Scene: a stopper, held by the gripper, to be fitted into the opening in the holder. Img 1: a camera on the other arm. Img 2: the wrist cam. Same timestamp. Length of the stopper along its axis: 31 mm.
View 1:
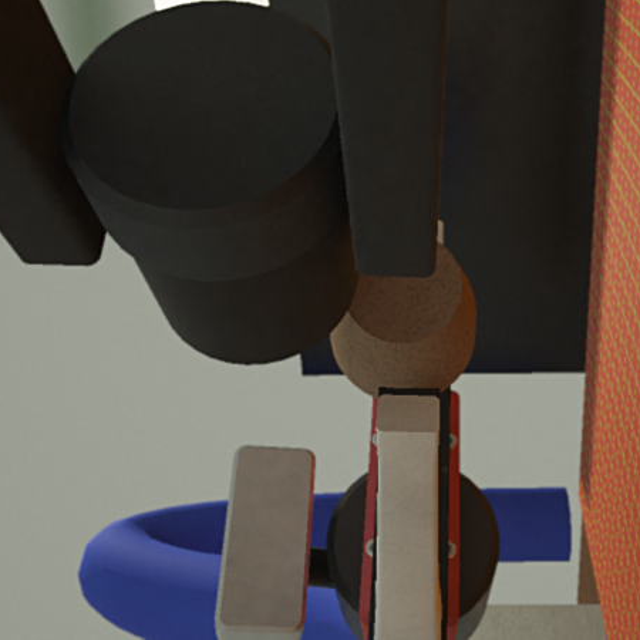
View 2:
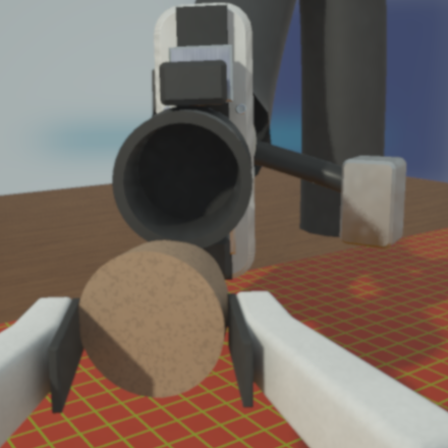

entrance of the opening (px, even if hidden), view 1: (258, 272)
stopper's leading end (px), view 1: (402, 285)
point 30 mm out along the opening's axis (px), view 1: (279, 341)
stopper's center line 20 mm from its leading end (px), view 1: (402, 316)
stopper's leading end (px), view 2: (180, 285)
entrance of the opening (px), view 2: (181, 182)
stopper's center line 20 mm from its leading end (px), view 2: (161, 309)
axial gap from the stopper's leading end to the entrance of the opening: 4.6 mm
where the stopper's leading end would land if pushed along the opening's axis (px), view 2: (181, 280)
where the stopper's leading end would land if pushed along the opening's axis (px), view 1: (402, 273)
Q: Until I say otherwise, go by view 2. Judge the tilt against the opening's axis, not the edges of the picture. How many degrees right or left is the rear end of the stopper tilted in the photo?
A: 8.7° left.
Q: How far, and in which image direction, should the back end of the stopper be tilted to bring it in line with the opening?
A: 8.7° to the right
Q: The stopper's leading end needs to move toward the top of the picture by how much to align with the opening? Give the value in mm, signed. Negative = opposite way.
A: 25.7
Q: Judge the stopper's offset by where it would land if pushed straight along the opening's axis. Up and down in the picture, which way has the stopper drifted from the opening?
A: Down
